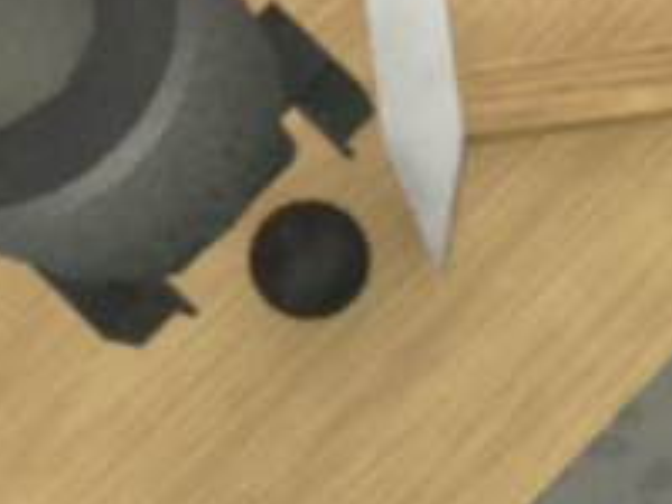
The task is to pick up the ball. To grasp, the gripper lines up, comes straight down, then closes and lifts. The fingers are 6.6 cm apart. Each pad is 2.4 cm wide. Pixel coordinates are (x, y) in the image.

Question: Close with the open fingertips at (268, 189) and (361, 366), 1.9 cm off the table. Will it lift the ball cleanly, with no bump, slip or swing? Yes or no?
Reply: Yes
